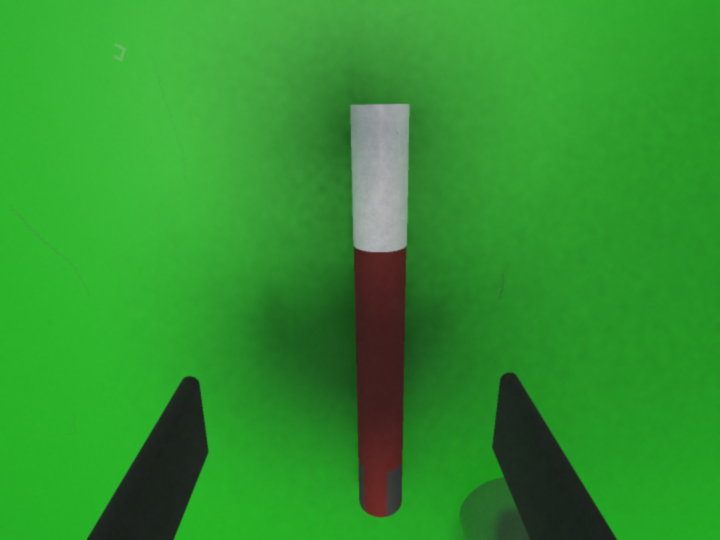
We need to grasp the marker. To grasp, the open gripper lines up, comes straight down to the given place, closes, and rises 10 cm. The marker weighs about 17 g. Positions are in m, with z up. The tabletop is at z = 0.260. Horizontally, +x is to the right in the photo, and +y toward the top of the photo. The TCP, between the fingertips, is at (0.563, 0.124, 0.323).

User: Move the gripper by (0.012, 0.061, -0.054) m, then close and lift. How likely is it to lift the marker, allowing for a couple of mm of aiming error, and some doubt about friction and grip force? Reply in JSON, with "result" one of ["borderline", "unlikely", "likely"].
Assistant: {"result": "borderline"}
